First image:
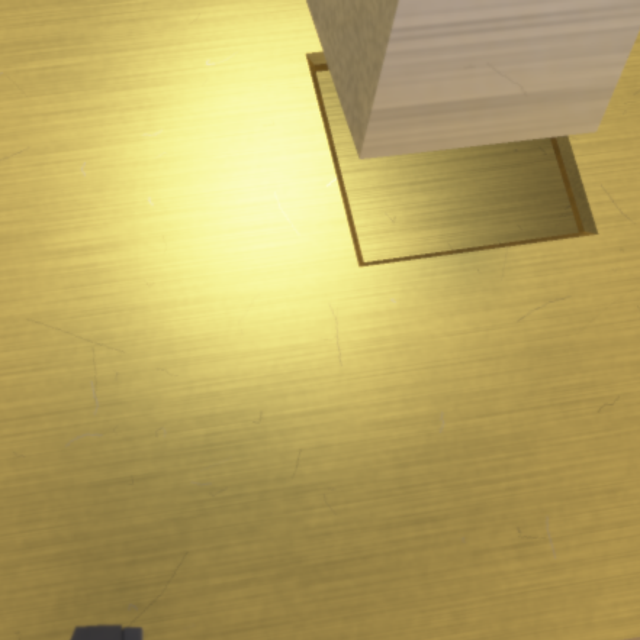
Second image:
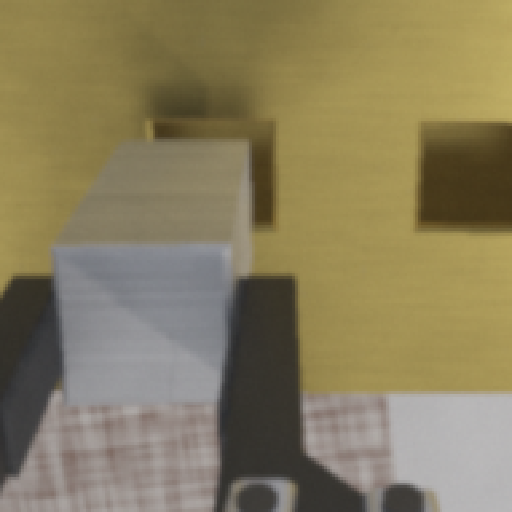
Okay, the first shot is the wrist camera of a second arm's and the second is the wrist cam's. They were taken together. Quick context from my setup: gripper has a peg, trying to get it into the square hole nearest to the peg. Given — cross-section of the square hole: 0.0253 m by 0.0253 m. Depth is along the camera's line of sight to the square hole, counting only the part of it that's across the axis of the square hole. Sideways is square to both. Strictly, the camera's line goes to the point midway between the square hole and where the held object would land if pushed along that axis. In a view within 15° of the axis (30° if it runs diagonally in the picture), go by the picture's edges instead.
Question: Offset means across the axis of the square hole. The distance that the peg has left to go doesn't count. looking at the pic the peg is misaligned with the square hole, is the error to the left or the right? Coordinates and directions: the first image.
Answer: to the left

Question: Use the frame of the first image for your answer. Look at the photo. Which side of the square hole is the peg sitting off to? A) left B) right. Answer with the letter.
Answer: A

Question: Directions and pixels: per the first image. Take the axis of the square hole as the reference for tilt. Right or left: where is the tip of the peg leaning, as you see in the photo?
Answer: right

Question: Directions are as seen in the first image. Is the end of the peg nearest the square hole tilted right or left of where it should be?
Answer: right

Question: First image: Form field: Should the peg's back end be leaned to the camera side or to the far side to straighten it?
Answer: The back end should be leaned 9° to the camera side.
